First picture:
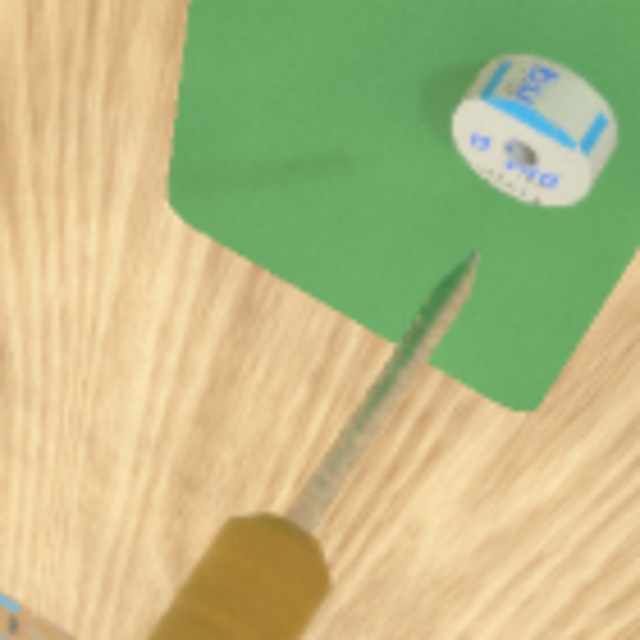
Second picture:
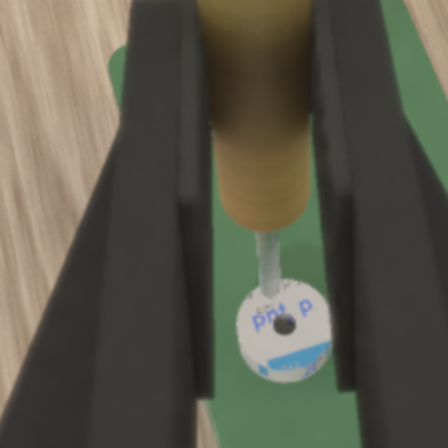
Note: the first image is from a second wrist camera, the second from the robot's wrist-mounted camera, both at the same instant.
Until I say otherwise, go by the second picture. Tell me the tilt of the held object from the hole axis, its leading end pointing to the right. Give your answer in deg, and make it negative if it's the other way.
-1
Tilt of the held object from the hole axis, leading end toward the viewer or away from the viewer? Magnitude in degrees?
0°
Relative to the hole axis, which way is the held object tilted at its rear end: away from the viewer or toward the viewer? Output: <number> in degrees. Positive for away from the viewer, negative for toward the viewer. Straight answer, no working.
0
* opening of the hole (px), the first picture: (520,153)
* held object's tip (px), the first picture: (478,251)
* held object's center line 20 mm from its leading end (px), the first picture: (352,442)
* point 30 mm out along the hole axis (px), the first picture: (338,439)
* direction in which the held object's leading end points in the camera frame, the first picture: [0.55, -0.81, 0.22]
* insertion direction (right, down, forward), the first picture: [0.53, -0.82, 0.22]
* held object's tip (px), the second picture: (270,298)
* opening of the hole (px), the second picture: (284,324)
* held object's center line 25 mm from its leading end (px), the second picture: (266,215)
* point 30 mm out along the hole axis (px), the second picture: (276,232)
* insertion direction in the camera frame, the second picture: [0.05, 0.51, 0.86]
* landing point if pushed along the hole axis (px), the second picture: (273,324)
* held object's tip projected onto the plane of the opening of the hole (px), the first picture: (533,164)
